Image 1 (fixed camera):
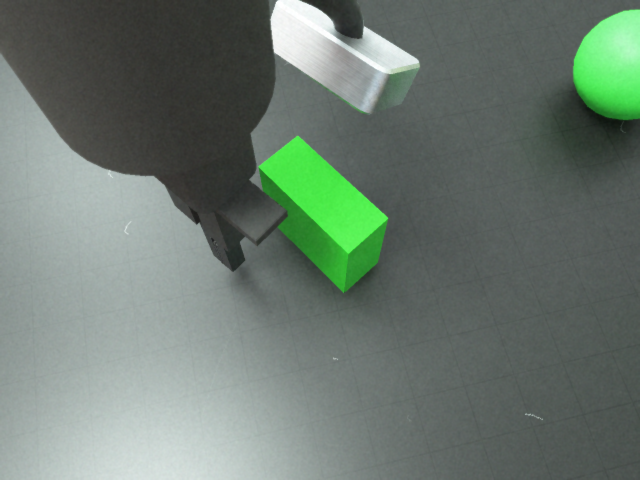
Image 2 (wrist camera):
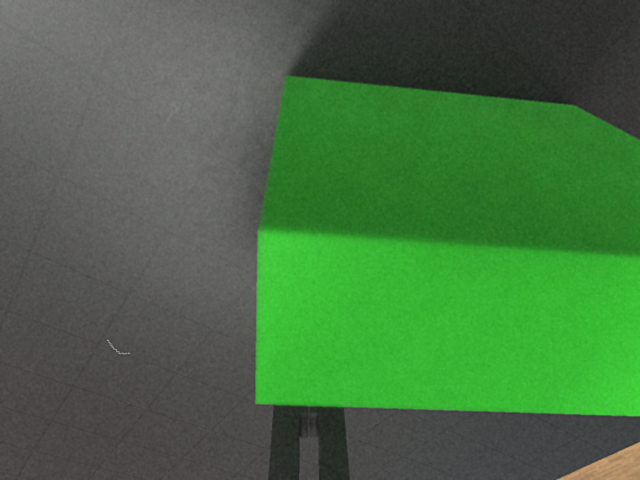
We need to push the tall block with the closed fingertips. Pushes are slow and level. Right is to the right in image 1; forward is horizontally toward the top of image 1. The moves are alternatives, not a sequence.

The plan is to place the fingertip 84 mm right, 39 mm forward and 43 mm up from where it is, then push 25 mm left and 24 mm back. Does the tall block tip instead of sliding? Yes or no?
Yes

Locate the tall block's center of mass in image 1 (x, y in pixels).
(321, 217)

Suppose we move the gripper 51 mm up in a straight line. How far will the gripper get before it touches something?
All the way

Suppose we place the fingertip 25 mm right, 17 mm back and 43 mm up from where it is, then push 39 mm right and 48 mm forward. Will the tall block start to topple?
Yes

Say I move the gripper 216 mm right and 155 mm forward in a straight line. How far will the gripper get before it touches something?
About 28 mm
